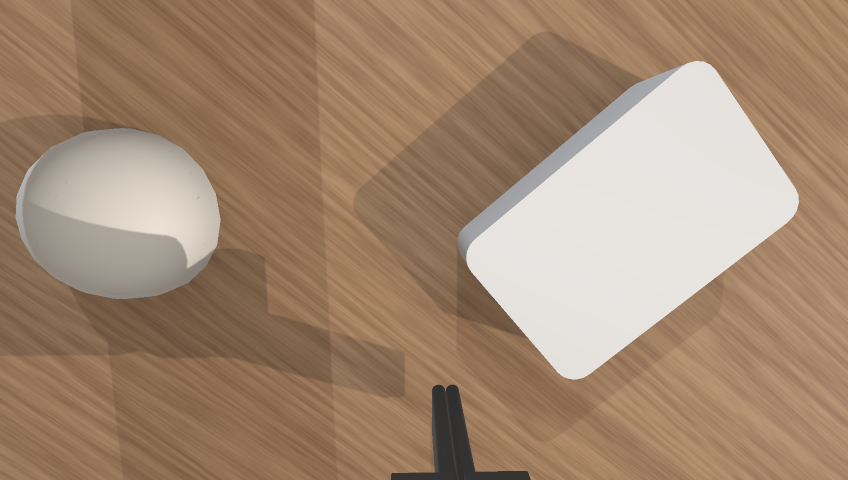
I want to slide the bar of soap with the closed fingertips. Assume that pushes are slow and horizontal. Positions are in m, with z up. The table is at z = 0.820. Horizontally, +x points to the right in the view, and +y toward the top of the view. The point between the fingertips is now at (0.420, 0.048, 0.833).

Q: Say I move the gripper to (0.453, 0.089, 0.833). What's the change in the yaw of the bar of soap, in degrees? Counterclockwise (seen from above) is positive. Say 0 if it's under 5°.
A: 0
